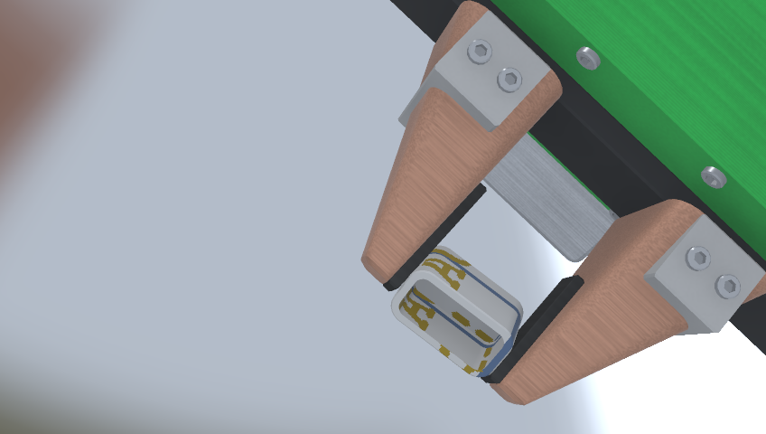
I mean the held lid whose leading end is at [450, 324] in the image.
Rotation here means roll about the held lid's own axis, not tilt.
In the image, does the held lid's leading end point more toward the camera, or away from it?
Toward
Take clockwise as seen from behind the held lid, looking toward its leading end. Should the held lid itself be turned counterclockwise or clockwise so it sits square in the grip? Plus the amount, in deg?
7° counterclockwise
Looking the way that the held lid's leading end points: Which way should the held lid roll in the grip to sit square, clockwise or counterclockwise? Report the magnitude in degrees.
7° counterclockwise
